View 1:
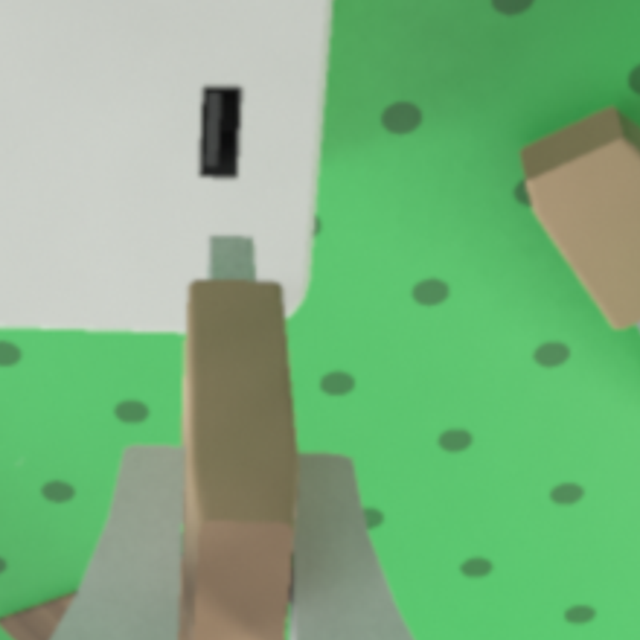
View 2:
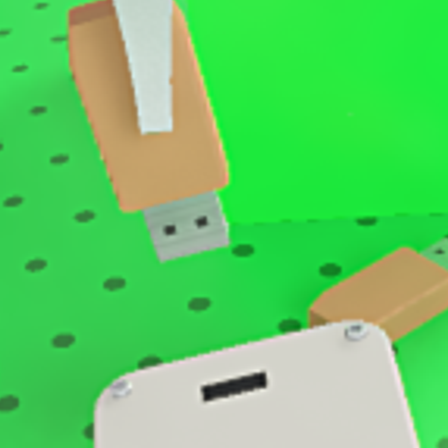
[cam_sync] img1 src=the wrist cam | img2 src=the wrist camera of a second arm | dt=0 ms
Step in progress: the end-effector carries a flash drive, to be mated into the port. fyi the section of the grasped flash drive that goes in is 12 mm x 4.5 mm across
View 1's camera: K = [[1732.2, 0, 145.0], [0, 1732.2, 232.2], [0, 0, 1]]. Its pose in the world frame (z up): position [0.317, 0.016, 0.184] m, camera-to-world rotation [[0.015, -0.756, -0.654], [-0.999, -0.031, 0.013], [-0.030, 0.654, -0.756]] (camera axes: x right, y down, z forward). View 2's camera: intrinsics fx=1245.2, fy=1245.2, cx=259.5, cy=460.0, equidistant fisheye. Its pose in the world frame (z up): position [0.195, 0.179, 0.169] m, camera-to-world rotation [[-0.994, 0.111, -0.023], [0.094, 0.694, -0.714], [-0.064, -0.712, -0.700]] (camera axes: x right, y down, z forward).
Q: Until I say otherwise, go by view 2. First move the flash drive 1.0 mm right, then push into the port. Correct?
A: Not yet. That move goes the wrong way. Move the flash drive 1.0 mm left. Then push it straight in.
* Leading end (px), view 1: (228, 285)
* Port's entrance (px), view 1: (220, 132)
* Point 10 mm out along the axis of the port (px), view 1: (221, 174)
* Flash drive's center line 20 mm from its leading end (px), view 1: (233, 403)
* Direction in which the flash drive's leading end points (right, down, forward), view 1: [0.02, -0.52, 0.85]
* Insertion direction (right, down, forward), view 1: [0.03, -0.52, 0.85]
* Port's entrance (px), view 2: (234, 386)
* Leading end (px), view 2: (194, 246)
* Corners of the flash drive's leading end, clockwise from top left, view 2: (158, 248), (228, 230), (230, 245), (159, 263)
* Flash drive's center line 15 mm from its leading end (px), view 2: (169, 171)
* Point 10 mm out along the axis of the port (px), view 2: (220, 345)
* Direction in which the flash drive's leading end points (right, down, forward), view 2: [0.23, 0.69, 0.69]
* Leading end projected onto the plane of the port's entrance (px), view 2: (239, 383)
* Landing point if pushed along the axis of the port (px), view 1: (224, 140)

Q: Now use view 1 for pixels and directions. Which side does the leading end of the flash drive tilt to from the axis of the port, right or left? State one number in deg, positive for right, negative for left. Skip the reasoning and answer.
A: -1
